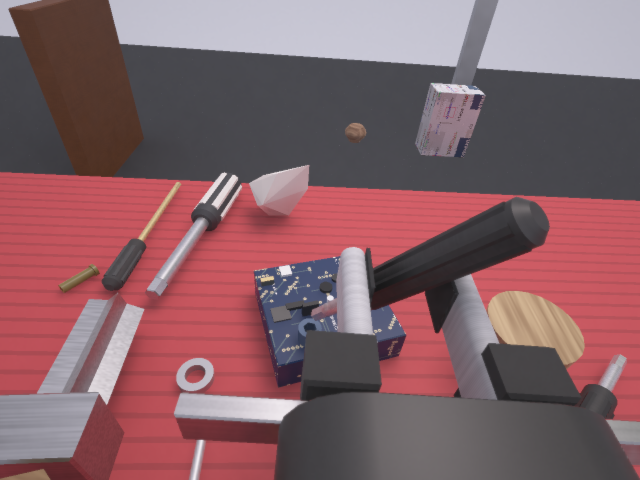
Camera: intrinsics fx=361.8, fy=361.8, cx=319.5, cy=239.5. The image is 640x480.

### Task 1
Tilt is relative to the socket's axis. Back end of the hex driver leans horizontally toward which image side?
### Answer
Right
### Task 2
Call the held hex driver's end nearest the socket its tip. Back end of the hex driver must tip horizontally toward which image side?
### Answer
Left
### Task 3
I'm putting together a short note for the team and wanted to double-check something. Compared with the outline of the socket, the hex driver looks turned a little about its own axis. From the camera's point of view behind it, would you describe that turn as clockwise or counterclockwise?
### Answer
Clockwise
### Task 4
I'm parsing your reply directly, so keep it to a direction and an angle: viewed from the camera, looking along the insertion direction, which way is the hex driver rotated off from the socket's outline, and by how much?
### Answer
clockwise 19°
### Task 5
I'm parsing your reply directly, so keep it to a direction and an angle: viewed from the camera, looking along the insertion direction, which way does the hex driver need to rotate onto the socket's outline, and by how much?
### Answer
counterclockwise 19°
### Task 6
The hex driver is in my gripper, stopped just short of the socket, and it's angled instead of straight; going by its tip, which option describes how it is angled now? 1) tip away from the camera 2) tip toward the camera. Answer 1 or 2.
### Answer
1
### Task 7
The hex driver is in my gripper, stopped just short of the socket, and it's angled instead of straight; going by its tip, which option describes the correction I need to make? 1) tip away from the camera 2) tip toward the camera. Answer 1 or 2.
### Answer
2
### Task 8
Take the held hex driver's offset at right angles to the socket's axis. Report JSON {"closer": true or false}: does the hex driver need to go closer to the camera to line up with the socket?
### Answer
{"closer": true}
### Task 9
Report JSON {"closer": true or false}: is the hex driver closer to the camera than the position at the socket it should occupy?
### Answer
{"closer": false}
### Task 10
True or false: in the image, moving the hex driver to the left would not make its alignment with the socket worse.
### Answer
True
